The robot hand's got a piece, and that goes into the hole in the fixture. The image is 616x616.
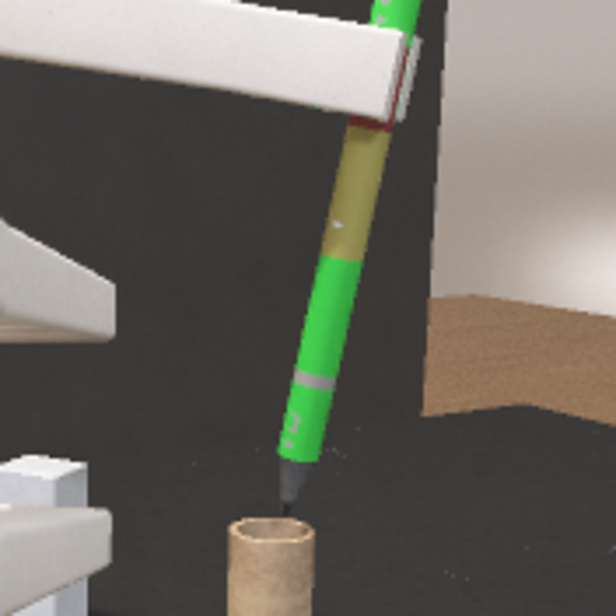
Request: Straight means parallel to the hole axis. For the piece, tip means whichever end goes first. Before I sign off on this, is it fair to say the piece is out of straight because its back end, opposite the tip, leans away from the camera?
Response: No
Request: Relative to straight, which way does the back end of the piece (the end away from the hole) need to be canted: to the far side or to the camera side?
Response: Far side
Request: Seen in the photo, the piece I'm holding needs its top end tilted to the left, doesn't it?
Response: Yes
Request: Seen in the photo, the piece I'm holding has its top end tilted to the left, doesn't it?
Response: No
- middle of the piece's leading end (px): (284, 515)
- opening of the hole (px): (272, 530)
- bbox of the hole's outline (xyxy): [236, 519, 307, 541]
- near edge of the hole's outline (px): (271, 540)
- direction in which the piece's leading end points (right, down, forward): [-0.17, 0.94, 0.29]
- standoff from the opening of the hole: 2.9 mm
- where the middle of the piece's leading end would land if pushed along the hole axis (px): (284, 530)
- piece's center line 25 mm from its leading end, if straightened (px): (289, 383)
